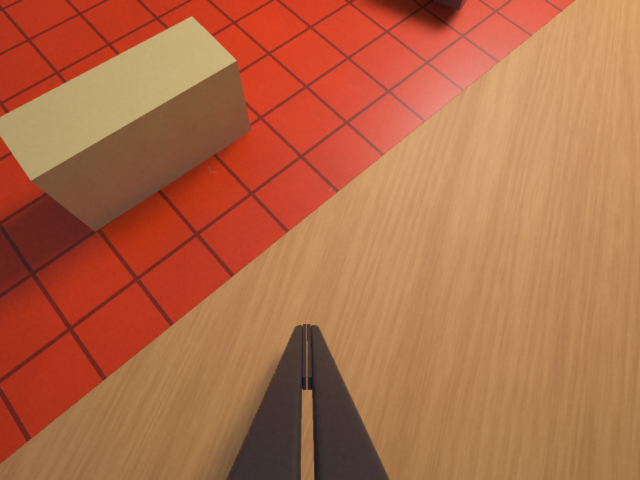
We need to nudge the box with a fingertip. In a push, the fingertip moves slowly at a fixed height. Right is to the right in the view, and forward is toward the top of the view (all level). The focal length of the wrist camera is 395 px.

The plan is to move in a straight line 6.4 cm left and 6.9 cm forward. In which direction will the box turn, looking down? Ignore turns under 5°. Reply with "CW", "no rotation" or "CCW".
CW

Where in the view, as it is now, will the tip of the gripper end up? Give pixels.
(137, 143)

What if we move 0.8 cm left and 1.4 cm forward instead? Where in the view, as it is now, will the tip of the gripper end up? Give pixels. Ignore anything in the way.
(281, 286)

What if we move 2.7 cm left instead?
(220, 329)
